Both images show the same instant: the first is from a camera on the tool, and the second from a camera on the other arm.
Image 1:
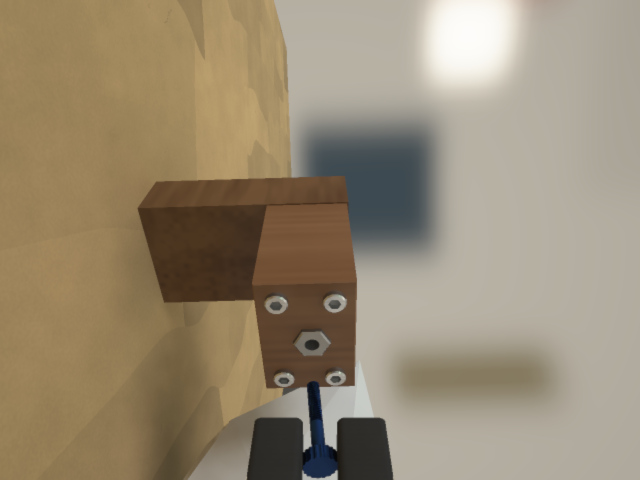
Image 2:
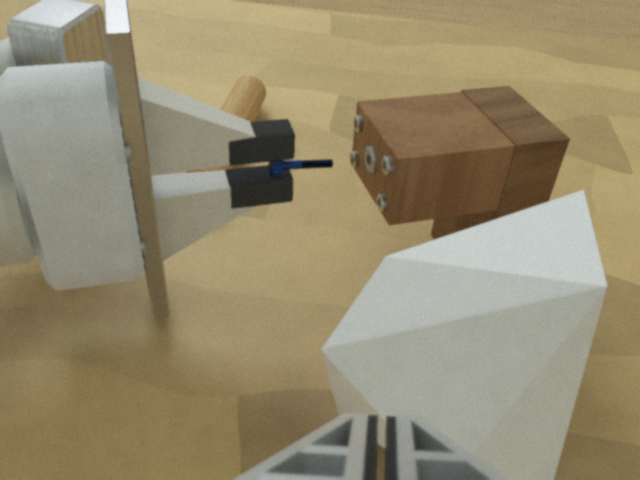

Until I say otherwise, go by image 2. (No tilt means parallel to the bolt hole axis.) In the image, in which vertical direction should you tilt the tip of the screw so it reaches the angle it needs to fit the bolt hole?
Up
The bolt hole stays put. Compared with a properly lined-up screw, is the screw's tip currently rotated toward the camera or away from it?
The tip is rotated 2° away from the camera.
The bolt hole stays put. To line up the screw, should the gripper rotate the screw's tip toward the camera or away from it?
Rotate the tip 2° toward the camera.
